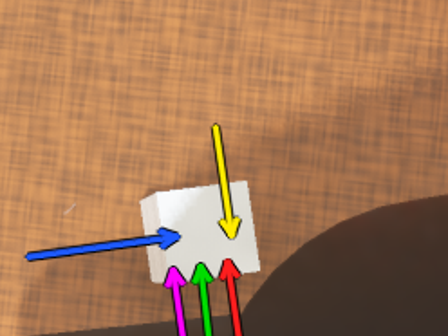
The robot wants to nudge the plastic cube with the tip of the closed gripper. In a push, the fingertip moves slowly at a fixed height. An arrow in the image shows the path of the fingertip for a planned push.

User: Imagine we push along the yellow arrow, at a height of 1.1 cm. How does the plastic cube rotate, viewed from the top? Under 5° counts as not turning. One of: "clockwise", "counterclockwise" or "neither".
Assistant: clockwise
